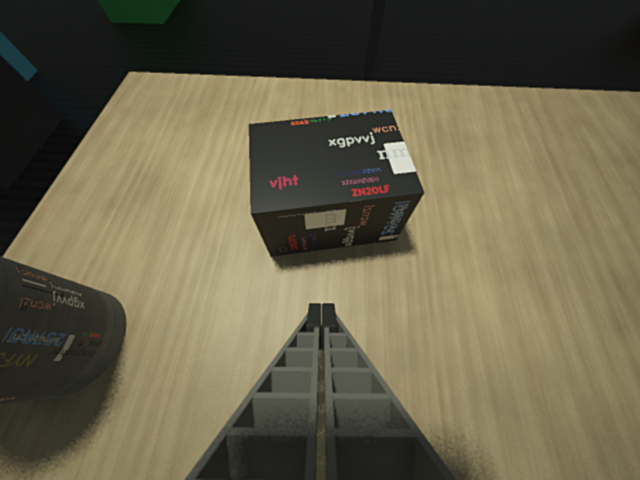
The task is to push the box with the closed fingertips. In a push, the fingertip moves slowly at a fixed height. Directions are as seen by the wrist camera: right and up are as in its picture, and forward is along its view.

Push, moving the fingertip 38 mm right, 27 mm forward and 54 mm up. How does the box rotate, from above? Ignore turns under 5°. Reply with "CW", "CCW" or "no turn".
CCW
